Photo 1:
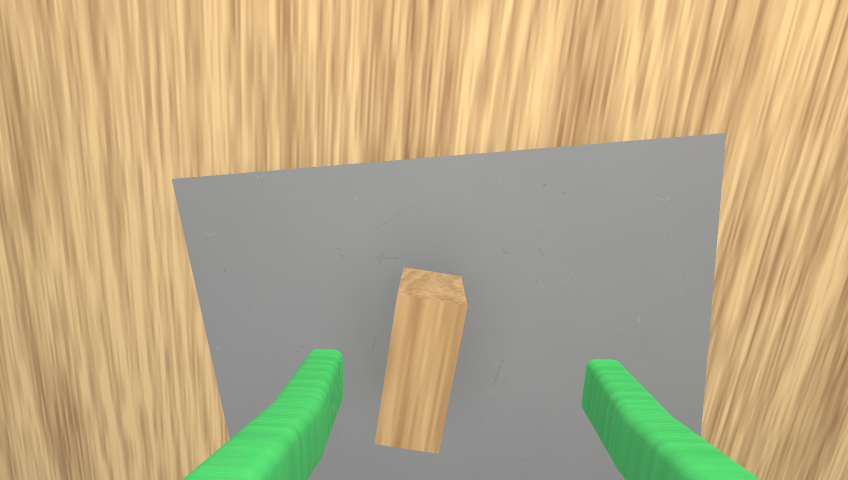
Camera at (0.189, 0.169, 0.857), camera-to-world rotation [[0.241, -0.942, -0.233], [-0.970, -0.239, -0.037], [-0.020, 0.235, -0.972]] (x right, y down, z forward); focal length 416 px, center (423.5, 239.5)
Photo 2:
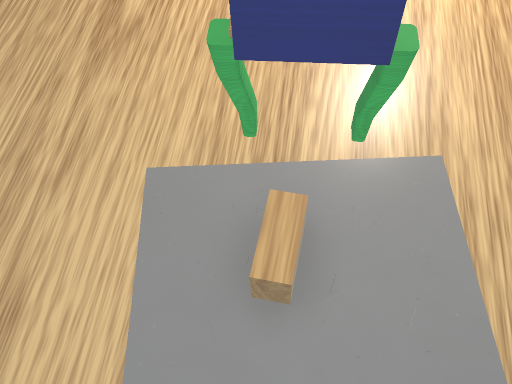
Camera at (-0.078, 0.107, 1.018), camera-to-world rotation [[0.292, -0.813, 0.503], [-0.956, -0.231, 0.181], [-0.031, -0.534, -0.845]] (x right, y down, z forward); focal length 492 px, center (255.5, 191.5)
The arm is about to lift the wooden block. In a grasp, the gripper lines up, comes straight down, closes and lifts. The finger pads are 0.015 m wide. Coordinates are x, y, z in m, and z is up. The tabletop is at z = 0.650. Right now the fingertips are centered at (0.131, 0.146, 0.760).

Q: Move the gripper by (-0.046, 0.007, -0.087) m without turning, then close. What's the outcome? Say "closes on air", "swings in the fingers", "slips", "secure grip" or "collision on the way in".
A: secure grip
